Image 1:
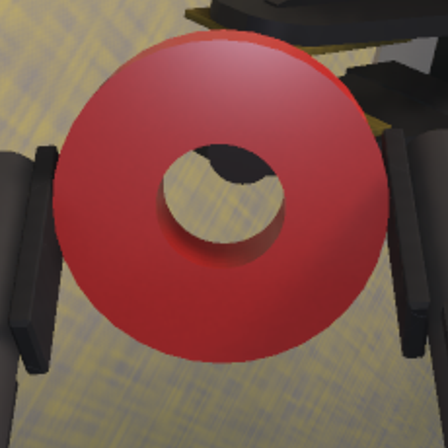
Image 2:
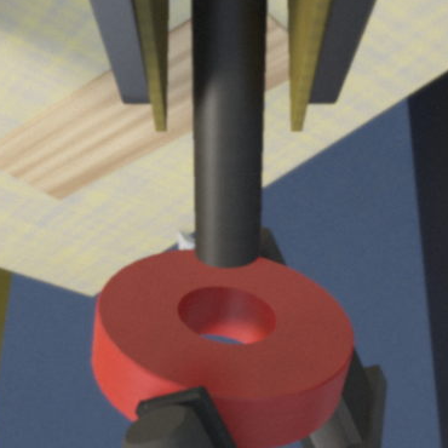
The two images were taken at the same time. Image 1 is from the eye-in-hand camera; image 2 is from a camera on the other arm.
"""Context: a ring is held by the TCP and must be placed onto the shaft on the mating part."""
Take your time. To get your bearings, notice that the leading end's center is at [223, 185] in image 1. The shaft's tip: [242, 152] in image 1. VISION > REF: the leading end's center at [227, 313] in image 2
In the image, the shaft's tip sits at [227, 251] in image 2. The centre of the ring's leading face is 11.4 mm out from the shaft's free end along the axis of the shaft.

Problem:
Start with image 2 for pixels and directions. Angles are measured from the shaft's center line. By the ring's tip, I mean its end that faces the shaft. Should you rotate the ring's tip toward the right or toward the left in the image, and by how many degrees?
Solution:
Toward the left, 8°

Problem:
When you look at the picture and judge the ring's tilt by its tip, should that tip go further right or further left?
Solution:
The tip should go further left.

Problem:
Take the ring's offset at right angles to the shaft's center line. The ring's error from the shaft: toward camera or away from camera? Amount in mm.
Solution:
Away from camera, 1.8 mm.

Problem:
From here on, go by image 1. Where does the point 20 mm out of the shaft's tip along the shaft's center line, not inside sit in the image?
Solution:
[235, 218]

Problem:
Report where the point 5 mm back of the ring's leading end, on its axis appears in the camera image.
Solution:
[222, 197]

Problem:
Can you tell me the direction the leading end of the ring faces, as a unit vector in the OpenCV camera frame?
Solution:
[0.01, -0.22, 0.97]

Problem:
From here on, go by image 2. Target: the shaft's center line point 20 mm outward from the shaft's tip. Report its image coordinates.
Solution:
[226, 368]

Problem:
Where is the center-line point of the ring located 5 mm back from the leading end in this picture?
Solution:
[222, 341]

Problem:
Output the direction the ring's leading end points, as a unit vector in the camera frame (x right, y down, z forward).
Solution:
[0.14, -0.84, -0.52]

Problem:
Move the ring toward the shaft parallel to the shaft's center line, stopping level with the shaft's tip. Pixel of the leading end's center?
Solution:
[227, 245]

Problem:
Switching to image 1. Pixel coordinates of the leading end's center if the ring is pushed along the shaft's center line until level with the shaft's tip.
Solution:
[228, 150]
